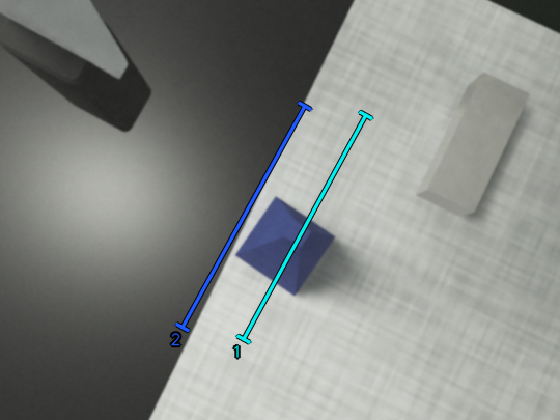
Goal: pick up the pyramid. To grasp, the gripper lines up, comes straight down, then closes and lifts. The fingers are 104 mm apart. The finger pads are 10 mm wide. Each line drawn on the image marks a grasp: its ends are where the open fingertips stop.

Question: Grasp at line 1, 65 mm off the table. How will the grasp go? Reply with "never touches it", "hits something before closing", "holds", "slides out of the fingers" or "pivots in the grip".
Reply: holds
